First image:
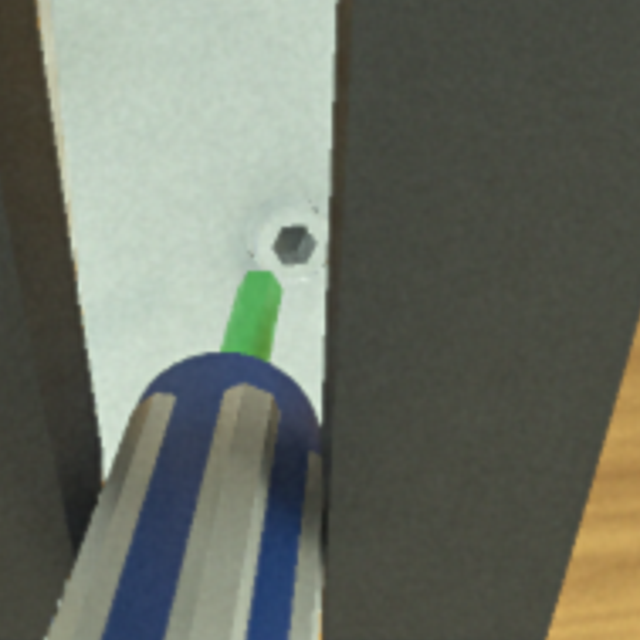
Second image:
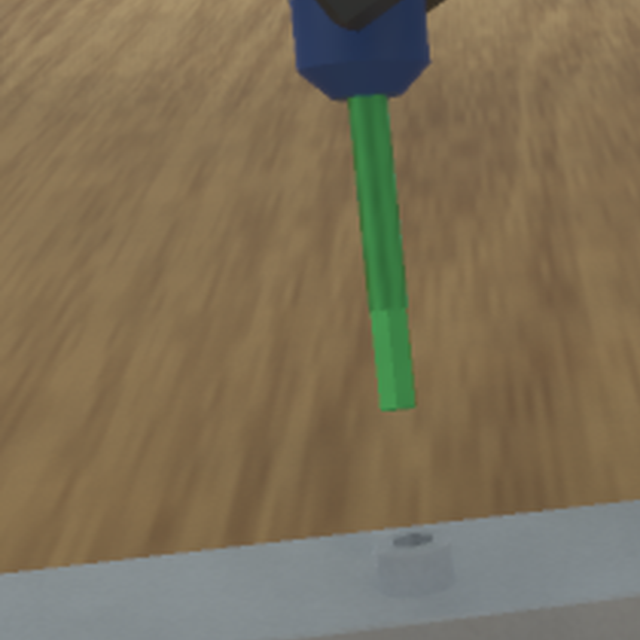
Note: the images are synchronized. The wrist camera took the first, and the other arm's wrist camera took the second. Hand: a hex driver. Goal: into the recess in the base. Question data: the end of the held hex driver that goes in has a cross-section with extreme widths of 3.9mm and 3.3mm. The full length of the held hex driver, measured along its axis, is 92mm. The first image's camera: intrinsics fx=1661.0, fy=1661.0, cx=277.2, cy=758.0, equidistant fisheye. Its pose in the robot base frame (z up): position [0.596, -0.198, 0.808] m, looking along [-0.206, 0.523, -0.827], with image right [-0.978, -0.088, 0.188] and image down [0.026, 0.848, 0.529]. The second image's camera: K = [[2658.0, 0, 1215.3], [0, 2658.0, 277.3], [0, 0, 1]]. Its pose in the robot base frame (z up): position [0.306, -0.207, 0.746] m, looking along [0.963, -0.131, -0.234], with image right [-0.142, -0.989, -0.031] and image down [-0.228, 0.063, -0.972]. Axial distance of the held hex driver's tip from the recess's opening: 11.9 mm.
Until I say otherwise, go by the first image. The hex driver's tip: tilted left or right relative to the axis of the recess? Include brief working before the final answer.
Tip at (260, 288)
50 mm back along its center line: (201, 547)
If it were straight, that would be at (415, 529)
The difference has a component of 209.4 px left
At about 17.08 px/mm, that's 209.4 / 17.08 = 12.3 mm
Its back end leans asin(12.3 / 50) = 14° that way, so its tip points right
=> right
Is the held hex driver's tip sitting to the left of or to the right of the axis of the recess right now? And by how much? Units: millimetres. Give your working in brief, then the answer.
Tip at (260, 288), recess at (294, 245)
Gap along the axis ≈ 11.9 mm
Pushed straight in, it lands at (236, 252)
Its miss has a component of 57.5 px left
Scale that way ≈ 10.81 px/mm
Offset = 57.5 / 10.81 = 5.3 mm
=> left, 5.3 mm
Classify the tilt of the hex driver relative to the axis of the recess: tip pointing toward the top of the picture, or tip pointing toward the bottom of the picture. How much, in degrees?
up, 1°
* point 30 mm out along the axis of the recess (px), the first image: (373, 345)
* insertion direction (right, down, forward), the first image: [-0.19, -0.53, 0.83]
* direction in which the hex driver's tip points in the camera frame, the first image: [0.06, -0.55, 0.83]
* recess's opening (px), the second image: (412, 540)
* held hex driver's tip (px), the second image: (398, 410)
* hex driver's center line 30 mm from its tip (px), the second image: (368, 110)
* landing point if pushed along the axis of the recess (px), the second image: (411, 524)
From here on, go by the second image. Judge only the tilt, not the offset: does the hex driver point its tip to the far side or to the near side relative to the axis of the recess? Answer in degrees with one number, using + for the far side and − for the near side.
-14
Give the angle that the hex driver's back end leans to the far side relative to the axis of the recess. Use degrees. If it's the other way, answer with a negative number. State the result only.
14
